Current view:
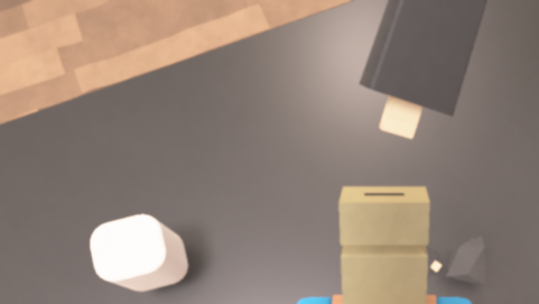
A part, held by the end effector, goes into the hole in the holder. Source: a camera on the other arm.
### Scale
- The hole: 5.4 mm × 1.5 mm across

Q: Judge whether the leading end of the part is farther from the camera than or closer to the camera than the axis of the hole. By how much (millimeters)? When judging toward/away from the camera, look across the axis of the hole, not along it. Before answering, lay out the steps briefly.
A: Tip at [395, 133], hole at [384, 194]
Gap along the axis ≈ 6.5 mm
Pushed straight in, it lands at [395, 178]
Its miss has a component of 16.3 px farther from the camera
Scale that way ≈ 1.79 px/mm
Offset = 16.3 / 1.79 = 9.1 mm
Answer: 9.1 mm farther

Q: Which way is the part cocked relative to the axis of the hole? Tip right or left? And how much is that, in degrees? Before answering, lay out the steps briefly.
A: Tip at [395, 133]
10 mm back along its center line: [418, 62]
If it were straight, that would be at [396, 58]
The difference has a component of 22.5 px right
At about 7.27 px/mm, that's 22.5 / 7.27 = 3.1 mm
Its back end leans asin(3.1 / 10) = 18° that way, so its tip points left
Answer: 18 deg left

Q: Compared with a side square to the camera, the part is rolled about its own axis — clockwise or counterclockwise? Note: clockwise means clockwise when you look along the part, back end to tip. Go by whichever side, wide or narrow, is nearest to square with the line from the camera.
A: Counterclockwise

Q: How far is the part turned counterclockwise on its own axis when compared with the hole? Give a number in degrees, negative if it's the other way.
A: 18
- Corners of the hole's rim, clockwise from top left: [364, 192], [404, 192], [404, 195], [364, 195]
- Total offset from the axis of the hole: 9.3 mm
